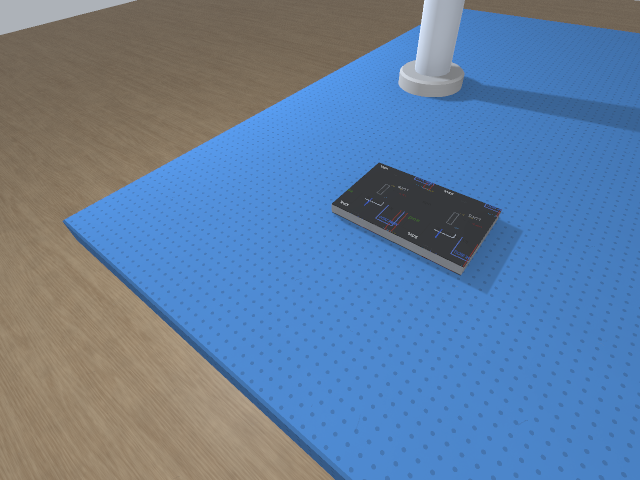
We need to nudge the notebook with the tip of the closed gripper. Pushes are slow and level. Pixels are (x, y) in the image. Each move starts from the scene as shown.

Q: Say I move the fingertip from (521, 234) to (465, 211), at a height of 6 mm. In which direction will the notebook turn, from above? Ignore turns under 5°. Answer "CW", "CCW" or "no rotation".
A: CCW

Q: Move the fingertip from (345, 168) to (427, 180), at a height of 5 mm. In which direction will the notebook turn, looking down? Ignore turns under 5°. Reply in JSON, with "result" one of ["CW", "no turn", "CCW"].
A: {"result": "CW"}

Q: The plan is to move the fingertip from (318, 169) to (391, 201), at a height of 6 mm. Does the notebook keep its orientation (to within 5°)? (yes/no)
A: yes

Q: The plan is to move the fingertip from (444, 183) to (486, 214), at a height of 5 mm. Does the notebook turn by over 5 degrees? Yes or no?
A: Yes

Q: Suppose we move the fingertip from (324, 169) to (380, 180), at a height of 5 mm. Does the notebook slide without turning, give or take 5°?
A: No.

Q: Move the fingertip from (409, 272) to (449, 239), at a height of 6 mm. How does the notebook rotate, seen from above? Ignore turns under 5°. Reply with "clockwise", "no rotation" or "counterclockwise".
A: counterclockwise

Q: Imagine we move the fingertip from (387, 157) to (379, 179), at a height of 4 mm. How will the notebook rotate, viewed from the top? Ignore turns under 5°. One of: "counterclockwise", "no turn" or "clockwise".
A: counterclockwise

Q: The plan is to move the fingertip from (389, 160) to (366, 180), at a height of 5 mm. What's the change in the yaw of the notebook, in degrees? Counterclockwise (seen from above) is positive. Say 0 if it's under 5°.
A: 18

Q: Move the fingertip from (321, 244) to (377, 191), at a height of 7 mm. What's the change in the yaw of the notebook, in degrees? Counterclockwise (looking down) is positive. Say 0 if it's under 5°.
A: -29

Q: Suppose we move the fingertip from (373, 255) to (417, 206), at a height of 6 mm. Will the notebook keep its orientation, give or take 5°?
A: Yes

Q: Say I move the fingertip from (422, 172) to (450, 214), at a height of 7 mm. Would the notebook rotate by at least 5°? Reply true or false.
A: true
